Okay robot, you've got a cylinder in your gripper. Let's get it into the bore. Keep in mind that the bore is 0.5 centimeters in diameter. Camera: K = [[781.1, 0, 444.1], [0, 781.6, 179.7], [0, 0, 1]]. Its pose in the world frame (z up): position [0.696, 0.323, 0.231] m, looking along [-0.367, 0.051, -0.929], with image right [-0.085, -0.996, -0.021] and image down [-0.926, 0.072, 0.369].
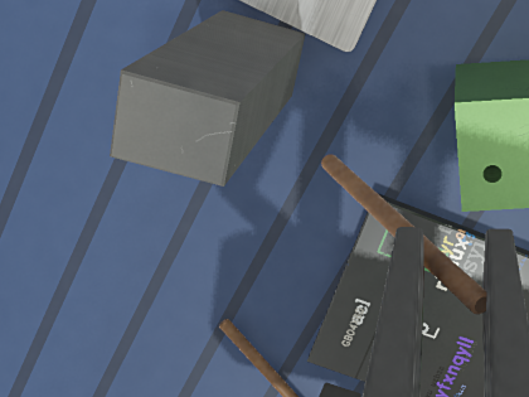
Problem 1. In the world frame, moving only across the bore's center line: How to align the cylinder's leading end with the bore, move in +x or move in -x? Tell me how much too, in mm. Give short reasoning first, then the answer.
Move right ≈ 40.0 mm, along [-0.24, -0.97, 0.00]
Move away from the camera ≈ 4.0 mm, along [-0.97, 0.24, 0.00]
x: 40.0 × -0.24 + 4.0 × -0.97 = -13.5 mm
Answer: -x, 13.5 mm
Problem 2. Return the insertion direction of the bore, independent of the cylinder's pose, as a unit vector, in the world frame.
[0.00, 0.00, -1.00]
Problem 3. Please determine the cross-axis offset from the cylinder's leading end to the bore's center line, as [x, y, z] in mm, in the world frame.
[-13.6, -37.9, 0.0]
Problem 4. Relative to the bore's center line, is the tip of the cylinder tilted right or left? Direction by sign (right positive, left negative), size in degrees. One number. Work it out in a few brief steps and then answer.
Tip at (328, 161)
50 mm back along its center line: (426, 252)
If it were straight, that would be at (283, 262)
The difference has a component of 138.0 px right
At about 5.68 px/mm, that's 138.0 / 5.68 = 24.3 mm
Its rear end leans asin(24.3 / 50) = 29° that way, so its tip points left
Answer: -29
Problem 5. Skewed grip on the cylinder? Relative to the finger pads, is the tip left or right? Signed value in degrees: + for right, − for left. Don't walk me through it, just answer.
-29
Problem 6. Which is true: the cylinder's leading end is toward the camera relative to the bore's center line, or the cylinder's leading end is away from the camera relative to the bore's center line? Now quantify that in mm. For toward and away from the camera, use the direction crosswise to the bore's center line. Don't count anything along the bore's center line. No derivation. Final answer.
toward, 4.0 mm
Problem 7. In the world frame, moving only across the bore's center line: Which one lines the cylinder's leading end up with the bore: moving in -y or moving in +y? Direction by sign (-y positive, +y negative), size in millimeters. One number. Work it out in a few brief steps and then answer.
Move right ≈ 40.0 mm, along [-0.24, -0.97, 0.00]
Move away from the camera ≈ 4.0 mm, along [-0.97, 0.24, 0.00]
y: 40.0 × -0.97 + 4.0 × 0.24 = -37.8 mm
Answer: +37.8
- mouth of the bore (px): (492, 174)
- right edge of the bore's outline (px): (501, 175)
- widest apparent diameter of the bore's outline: 19 px
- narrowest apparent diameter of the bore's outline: 18 px
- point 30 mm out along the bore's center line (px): (497, 222)
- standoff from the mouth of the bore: 19.5 mm
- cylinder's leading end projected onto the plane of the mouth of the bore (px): (341, 135)
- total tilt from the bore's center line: 29°
